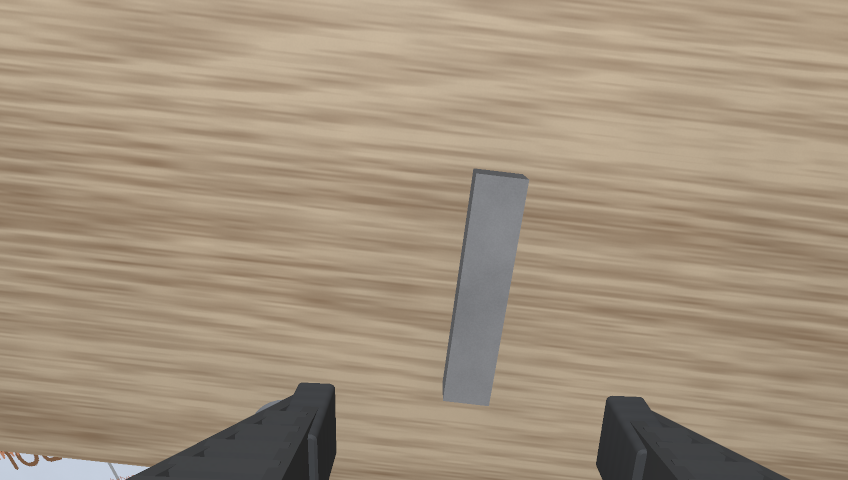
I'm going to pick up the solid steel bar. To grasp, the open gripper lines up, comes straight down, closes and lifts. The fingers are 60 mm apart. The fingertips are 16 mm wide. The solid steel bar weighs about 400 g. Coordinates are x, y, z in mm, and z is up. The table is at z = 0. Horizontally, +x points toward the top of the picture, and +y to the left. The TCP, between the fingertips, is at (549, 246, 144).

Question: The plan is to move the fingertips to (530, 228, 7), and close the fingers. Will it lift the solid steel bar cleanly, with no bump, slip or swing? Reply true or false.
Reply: true

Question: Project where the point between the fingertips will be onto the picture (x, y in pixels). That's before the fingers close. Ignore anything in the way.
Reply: (485, 283)
